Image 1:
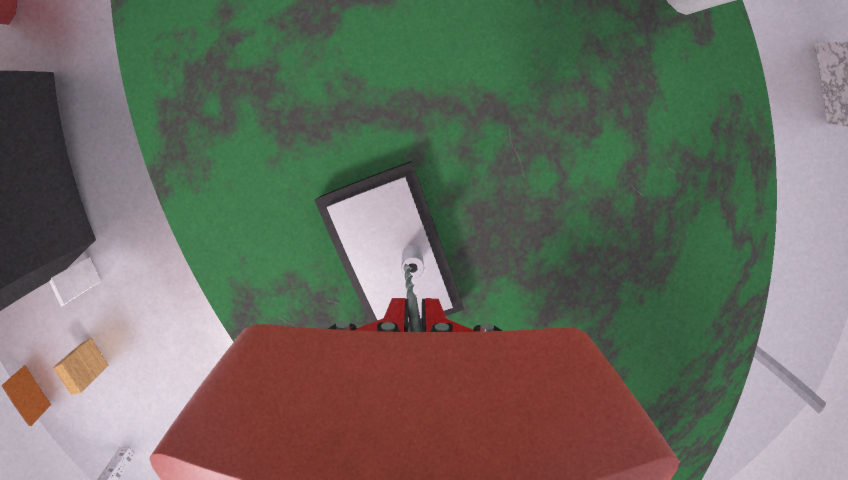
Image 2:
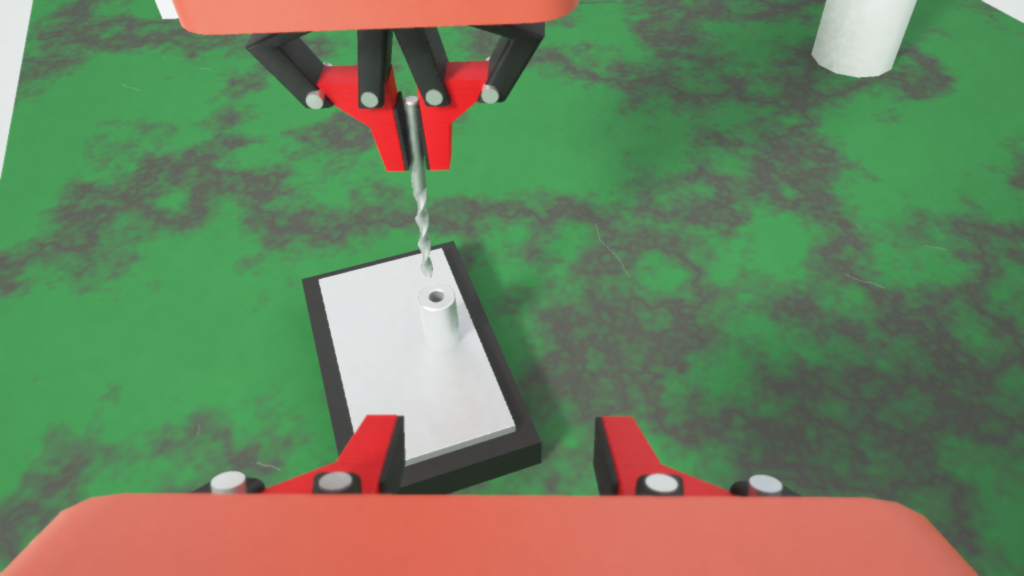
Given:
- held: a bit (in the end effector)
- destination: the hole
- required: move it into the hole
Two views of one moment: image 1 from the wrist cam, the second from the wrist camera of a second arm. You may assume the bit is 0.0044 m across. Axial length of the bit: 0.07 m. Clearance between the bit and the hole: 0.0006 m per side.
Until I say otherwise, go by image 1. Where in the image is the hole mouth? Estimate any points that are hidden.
[412, 268]
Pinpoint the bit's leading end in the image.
[407, 266]
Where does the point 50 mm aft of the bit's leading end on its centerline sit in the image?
[413, 311]
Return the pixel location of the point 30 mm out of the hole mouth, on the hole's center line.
[413, 291]
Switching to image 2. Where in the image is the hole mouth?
[436, 295]
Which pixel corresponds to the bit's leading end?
[427, 274]
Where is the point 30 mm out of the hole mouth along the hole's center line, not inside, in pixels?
[426, 232]
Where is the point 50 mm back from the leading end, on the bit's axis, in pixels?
[416, 156]
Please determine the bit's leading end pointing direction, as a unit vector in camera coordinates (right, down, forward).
[-0.03, 0.70, 0.72]
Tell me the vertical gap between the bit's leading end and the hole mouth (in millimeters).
7.0 mm
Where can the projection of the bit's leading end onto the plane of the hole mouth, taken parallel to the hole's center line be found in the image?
[429, 288]
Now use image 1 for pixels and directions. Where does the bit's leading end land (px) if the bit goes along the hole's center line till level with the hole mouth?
[407, 261]
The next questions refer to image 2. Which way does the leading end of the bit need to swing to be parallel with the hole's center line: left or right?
right
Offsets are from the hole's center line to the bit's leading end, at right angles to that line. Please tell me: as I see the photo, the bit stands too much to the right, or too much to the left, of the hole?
Too much to the left
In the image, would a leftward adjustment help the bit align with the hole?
No
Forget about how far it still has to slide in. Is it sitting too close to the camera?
No
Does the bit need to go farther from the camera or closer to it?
Closer to the camera, by 4.3 mm.
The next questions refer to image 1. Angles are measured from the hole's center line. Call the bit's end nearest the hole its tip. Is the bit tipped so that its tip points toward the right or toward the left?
Its tip points toward the left.
